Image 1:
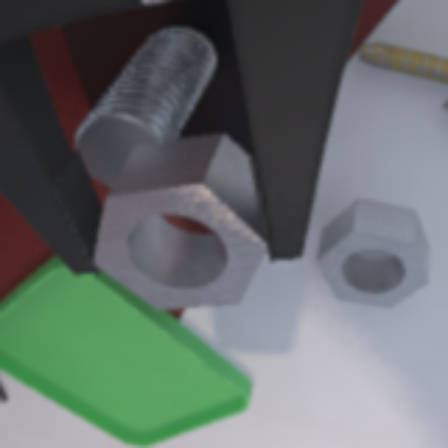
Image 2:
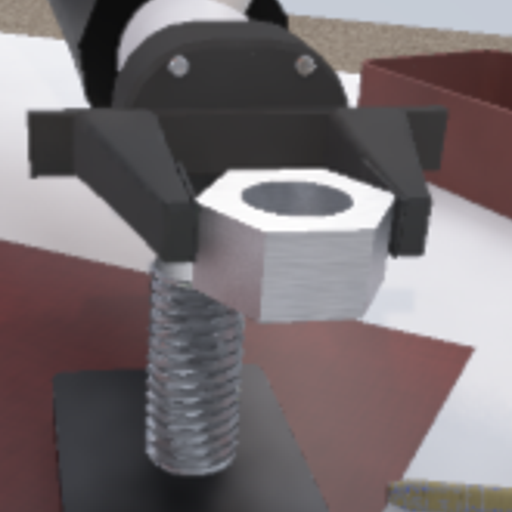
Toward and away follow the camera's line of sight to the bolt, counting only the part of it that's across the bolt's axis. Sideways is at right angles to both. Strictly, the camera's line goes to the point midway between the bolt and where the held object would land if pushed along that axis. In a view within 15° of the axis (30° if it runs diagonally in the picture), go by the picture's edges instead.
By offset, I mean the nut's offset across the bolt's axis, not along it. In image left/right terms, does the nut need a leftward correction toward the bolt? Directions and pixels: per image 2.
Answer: Yes

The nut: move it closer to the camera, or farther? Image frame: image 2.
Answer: Farther
